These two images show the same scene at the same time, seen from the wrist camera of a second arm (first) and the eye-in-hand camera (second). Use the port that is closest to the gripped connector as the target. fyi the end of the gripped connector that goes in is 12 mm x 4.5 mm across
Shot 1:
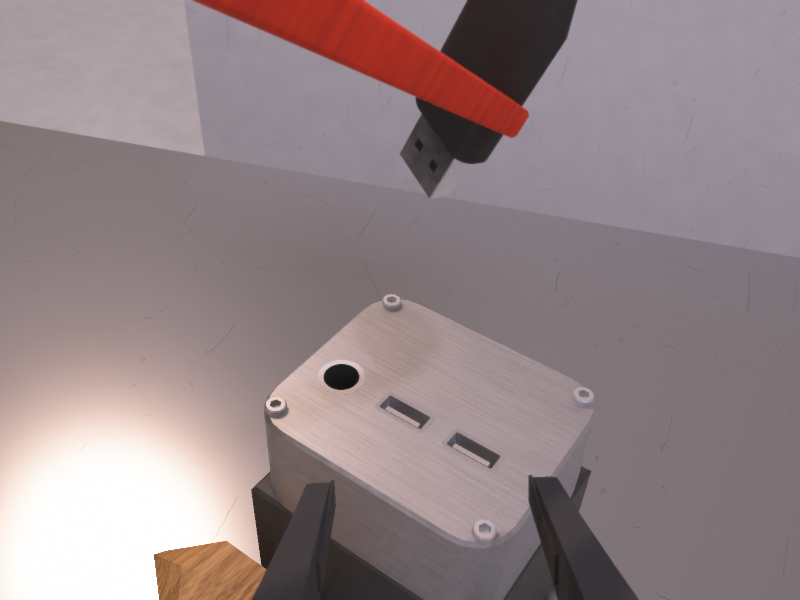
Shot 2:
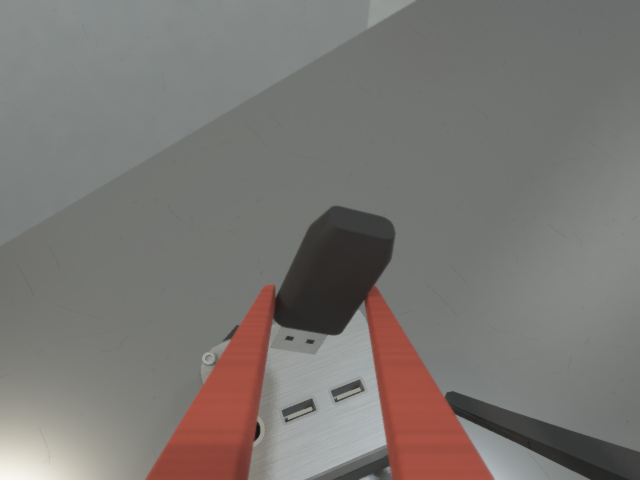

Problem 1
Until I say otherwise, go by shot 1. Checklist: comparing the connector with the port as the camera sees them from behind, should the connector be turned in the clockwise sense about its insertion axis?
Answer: No
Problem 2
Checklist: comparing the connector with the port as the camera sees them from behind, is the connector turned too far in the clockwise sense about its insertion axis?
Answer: Yes
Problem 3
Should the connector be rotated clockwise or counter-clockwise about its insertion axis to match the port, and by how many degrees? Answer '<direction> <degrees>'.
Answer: counter-clockwise 22
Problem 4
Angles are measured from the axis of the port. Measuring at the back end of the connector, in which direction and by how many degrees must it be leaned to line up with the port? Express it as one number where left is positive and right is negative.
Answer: +21°
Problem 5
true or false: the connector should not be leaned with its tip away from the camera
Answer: true
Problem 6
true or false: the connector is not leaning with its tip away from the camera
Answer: false
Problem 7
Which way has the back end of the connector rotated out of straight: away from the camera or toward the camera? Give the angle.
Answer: Toward the camera, 8°
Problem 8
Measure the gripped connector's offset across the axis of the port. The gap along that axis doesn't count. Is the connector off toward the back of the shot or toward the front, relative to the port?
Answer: Toward the back
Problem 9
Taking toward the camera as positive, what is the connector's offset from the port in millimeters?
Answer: -0.8 mm
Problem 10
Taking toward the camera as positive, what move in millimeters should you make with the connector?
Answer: 0.8 mm
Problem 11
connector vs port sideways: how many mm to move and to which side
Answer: 0.7 mm, left
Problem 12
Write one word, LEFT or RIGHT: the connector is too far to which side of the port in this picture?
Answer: RIGHT
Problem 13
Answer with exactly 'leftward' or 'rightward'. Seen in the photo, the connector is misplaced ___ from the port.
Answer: rightward
